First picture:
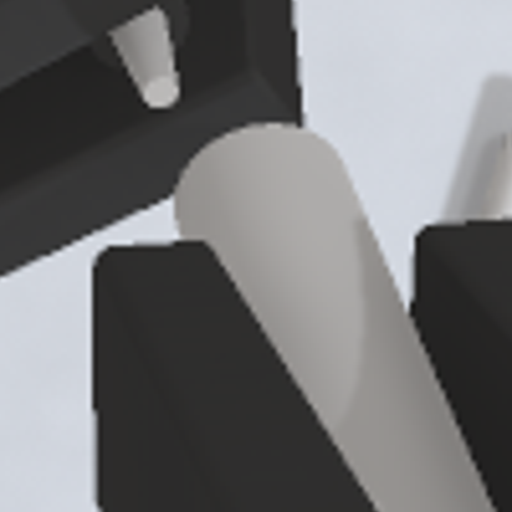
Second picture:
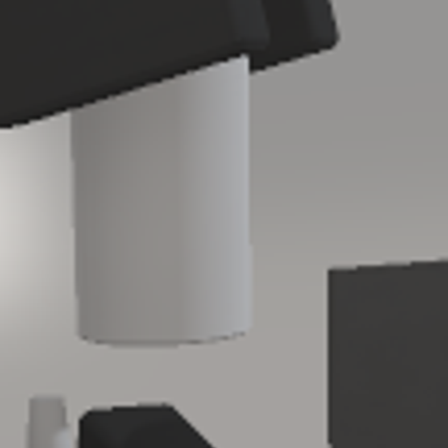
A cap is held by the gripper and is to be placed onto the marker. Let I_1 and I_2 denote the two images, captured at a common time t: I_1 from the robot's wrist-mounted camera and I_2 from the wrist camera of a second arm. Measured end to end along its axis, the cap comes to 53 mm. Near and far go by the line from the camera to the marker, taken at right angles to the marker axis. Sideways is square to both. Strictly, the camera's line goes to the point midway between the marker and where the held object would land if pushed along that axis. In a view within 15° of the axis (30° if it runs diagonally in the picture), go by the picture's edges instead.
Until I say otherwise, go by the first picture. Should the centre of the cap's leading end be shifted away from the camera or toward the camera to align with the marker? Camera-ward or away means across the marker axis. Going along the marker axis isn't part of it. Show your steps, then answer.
The first picture: leading end at (259, 194), marker at (160, 92)
The second picture: leading end at (162, 333), marker at (46, 398)
Let g be the gap along the axis, d the offset away from the first picture's camera, and s the offset to the right in the first picture
s ≈ 4.0 mm
In the first picture it looks 9.1 mm out along the axis: 0.56 g + 0.83 d - 0.02 s = 9.1
In the second picture it looks 4.6 mm out along the axis: 0.98 g + 0.18 s = 4.6
Solving: g = 4.0 mm, d = 8.4 mm
Final answer: Toward
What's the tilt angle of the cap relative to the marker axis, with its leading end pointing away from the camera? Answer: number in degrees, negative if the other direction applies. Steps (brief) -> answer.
Leading end at (259, 194)
30 mm back along its center line: (363, 475)
If it were straight, that would be at (368, 476)
The difference has a component of 2.4 px toward the camera
At about 12.16 px/mm, that's 2.4 / 12.16 = 0.2 mm
Its tail end leans asin(0.2 / 30) = 0° that way
Final answer: 0
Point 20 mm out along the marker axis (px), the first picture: (218, 258)
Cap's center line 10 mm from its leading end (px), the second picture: (159, 198)
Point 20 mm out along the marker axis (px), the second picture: (39, 125)
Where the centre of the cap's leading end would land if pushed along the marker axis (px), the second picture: (163, 385)
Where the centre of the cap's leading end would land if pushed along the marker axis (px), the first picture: (247, 164)
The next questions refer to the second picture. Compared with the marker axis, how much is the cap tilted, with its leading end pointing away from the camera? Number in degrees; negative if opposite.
1
